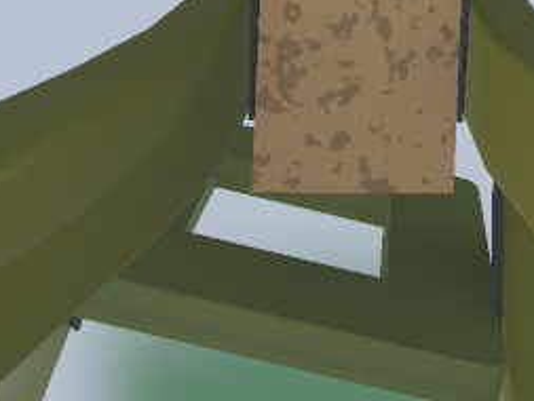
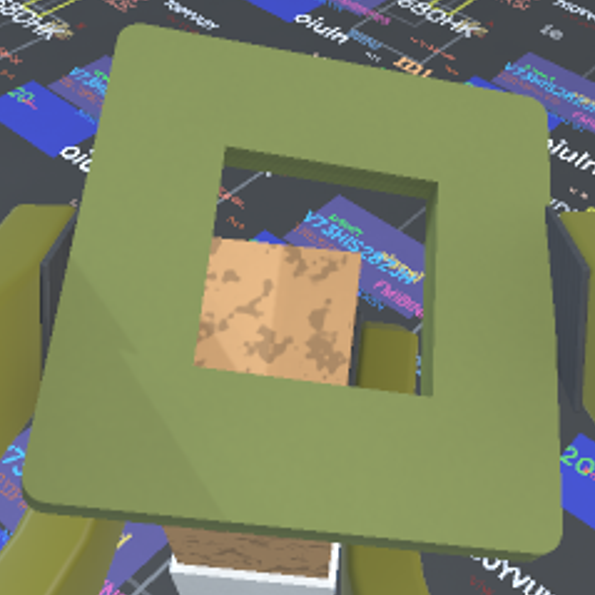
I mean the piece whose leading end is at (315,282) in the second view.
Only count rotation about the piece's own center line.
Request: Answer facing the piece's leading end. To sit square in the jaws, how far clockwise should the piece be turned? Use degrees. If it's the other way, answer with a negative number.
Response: 3
